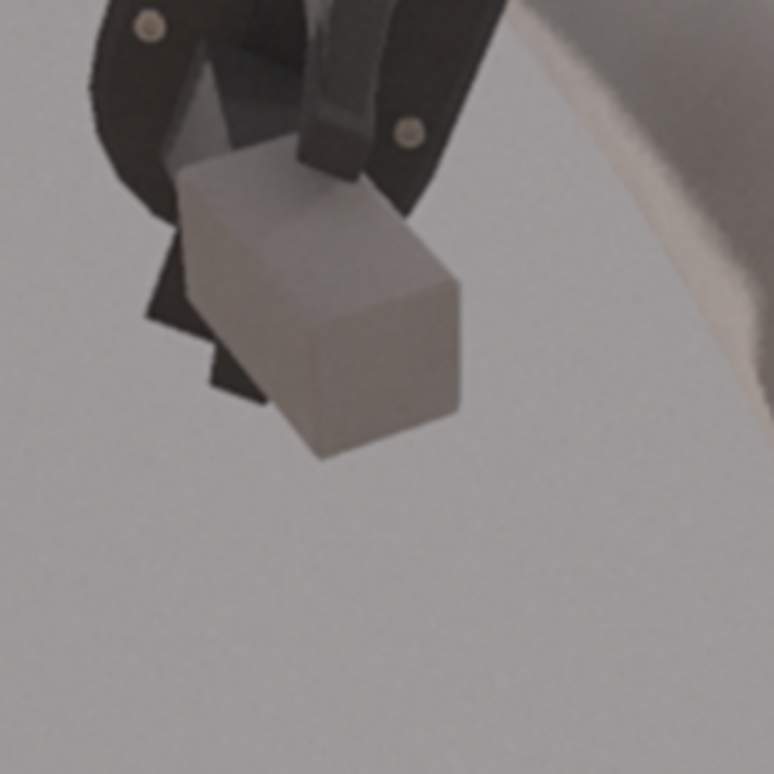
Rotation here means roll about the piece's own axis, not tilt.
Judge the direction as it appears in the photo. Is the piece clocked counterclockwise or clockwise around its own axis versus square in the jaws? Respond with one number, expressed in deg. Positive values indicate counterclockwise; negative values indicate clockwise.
26
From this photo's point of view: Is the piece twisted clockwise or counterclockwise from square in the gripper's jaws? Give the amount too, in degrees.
counterclockwise, 26°
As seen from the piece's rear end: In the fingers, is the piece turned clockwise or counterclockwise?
clockwise
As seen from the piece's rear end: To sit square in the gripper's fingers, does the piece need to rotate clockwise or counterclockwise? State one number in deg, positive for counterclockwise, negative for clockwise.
26
